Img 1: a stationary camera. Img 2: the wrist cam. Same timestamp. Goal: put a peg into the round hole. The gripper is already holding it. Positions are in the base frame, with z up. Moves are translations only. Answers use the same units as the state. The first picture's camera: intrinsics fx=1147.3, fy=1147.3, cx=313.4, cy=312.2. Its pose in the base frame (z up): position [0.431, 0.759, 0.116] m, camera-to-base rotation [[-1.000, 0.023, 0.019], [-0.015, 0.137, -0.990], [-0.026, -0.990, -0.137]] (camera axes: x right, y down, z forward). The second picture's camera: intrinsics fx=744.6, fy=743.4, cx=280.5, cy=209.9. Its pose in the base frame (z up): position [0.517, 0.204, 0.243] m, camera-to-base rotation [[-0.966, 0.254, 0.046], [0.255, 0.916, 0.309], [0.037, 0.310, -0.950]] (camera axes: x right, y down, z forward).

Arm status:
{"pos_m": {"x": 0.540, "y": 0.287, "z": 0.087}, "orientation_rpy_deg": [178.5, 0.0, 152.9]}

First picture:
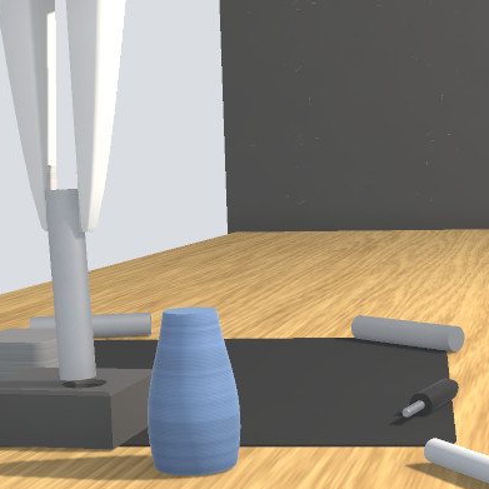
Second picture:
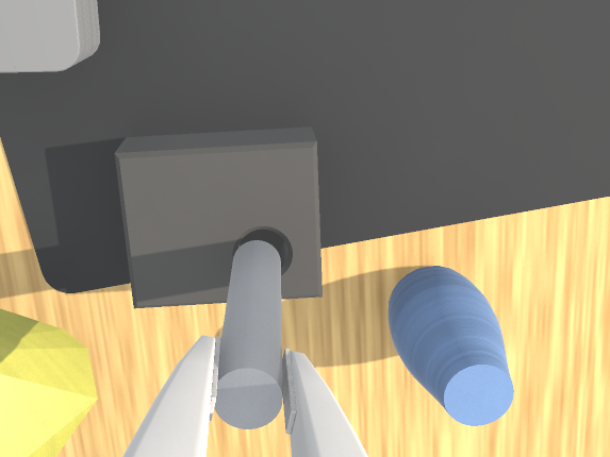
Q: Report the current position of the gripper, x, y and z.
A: {"x": 0.540, "y": 0.287, "z": 0.087}
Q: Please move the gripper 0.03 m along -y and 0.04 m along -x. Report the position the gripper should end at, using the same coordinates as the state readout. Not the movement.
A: {"x": 0.500, "y": 0.257, "z": 0.087}
